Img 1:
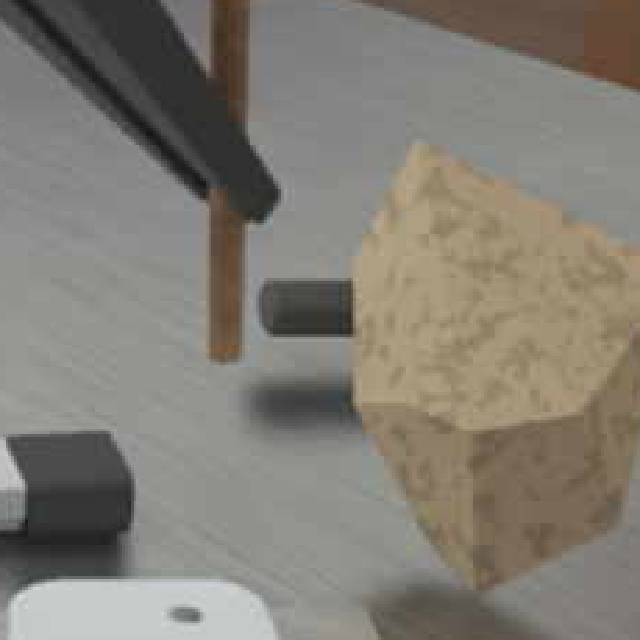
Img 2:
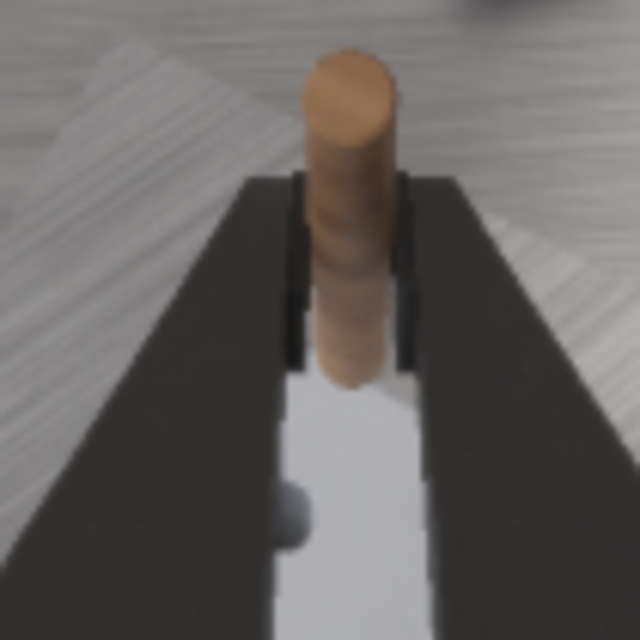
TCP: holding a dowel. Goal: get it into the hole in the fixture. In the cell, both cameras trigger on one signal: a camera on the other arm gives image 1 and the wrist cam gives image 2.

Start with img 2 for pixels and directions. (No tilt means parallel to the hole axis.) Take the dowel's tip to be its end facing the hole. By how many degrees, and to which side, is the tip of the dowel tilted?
4° to the right
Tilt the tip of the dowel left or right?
Left
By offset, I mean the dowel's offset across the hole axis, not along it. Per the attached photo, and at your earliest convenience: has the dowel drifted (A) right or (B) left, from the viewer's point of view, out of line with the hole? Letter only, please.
A
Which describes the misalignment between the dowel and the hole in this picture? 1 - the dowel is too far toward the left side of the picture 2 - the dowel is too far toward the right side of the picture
2
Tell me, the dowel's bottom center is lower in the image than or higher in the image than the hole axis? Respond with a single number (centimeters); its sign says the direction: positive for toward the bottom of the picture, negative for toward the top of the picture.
+0.06
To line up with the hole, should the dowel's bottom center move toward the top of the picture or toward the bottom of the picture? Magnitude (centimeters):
0.06 cm up
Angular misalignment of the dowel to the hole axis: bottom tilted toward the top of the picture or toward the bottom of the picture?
Up
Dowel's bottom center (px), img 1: (224, 358)
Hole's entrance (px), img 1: (186, 614)
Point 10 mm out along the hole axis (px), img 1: (193, 554)
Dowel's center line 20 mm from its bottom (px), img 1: (227, 210)
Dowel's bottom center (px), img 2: (351, 351)
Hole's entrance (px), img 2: (283, 515)
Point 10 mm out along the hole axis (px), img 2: (289, 479)
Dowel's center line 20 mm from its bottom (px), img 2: (351, 260)
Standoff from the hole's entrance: 4.13 cm
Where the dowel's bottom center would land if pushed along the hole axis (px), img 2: (314, 524)
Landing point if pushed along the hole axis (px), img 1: (193, 622)
